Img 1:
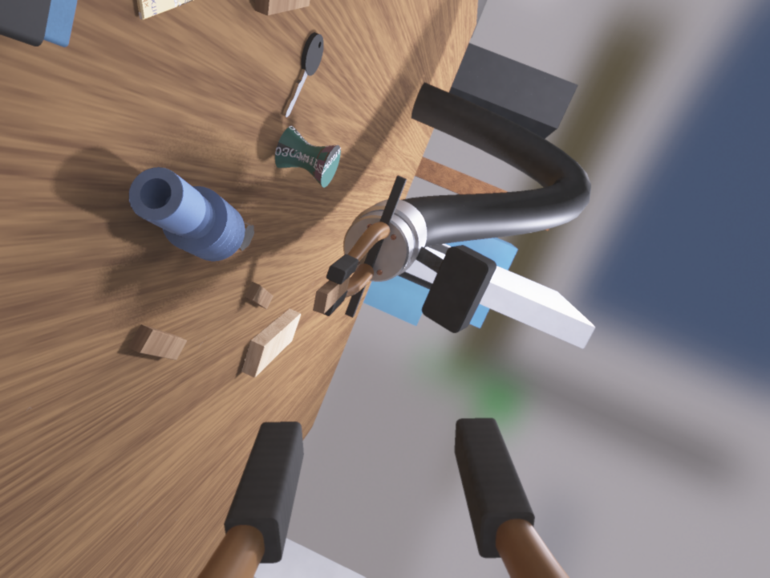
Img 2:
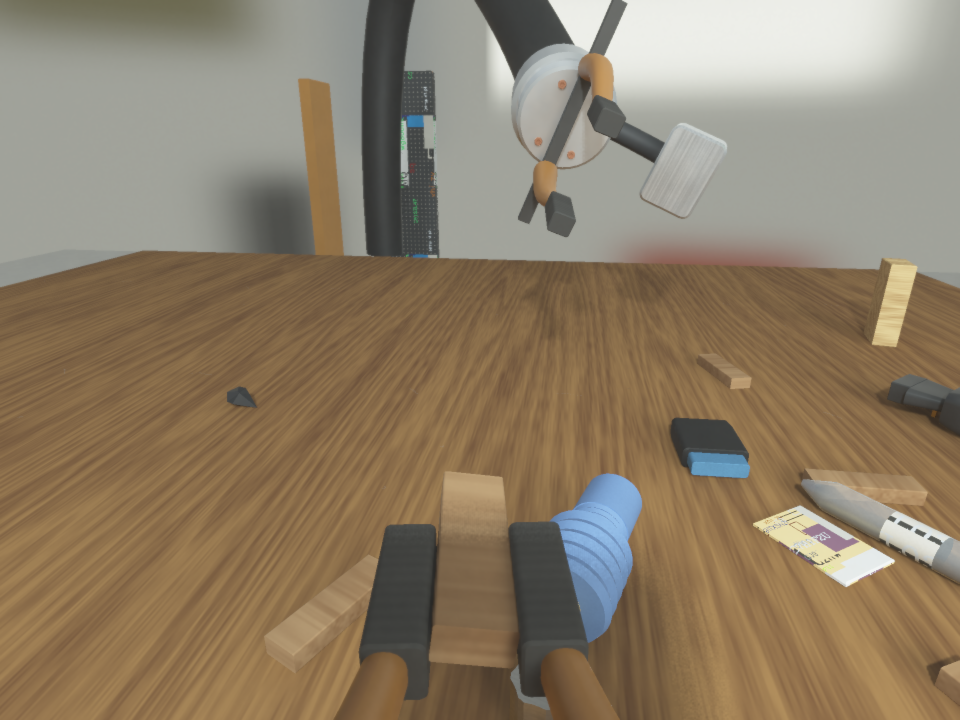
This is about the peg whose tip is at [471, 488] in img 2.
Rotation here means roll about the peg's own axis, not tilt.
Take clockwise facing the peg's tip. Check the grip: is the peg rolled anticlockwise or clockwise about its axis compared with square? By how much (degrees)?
Anticlockwise, 8 degrees
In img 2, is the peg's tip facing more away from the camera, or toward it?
Away
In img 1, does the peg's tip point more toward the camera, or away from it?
Toward
